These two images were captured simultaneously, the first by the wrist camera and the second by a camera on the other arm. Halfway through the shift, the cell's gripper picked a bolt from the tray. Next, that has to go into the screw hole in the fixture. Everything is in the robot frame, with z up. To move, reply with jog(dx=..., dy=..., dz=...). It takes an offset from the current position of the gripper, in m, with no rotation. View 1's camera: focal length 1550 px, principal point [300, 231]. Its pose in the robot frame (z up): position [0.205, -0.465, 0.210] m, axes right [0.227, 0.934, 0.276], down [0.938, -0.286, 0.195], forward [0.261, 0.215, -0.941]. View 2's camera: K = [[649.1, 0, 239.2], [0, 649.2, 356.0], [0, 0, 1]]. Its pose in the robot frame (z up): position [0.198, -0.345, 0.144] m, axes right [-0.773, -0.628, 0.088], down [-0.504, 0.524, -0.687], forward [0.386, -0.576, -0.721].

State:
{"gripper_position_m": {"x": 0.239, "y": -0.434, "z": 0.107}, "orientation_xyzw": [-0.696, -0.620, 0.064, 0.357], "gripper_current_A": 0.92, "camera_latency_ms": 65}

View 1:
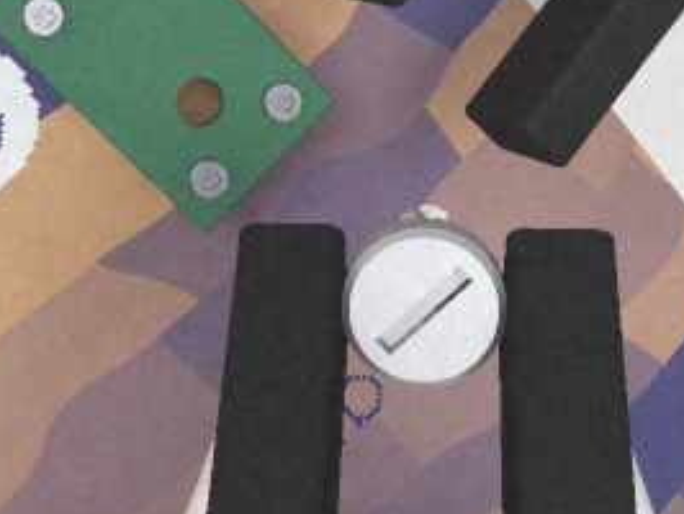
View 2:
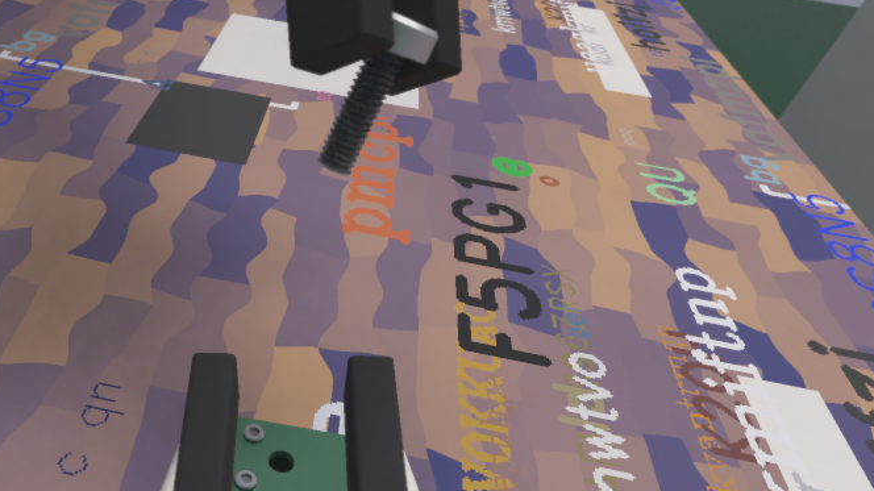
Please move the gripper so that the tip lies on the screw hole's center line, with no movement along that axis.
jog(dx=-0.002, dy=-0.001, dz=0.000)
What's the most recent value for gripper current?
0.92 A
